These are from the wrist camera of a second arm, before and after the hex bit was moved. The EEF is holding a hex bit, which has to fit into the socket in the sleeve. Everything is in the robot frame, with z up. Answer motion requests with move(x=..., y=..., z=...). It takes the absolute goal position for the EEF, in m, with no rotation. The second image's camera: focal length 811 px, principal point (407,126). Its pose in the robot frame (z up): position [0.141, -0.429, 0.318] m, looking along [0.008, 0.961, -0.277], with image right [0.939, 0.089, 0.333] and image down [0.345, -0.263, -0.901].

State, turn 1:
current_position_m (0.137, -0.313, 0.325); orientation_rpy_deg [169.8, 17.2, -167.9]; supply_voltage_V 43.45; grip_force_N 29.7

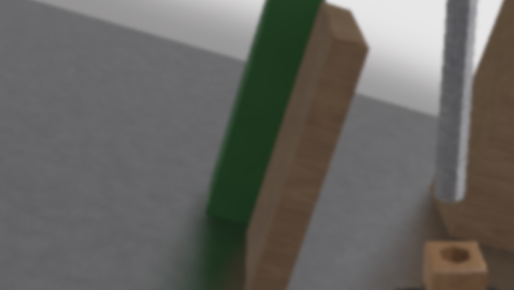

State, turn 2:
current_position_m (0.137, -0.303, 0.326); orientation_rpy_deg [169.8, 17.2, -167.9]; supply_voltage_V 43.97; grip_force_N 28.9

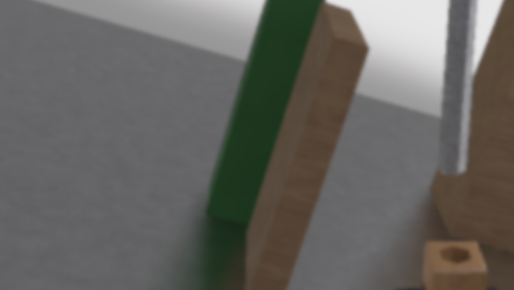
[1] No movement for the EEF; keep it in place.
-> move(x=0.137, y=-0.303, z=0.326)
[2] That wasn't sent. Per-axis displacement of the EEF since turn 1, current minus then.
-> (0.000, 0.010, 0.001)
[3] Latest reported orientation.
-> [169.8, 17.2, -167.9]
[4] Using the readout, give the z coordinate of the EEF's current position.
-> 0.326 m
